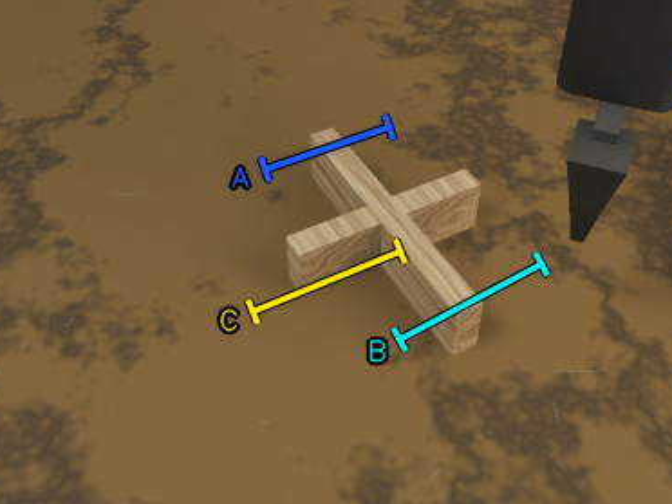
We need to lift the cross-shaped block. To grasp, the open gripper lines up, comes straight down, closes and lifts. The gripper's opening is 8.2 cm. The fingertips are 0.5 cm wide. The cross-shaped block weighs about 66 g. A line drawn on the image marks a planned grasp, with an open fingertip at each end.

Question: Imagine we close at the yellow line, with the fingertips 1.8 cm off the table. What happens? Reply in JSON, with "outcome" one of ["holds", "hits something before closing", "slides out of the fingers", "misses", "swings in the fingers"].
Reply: {"outcome": "hits something before closing"}
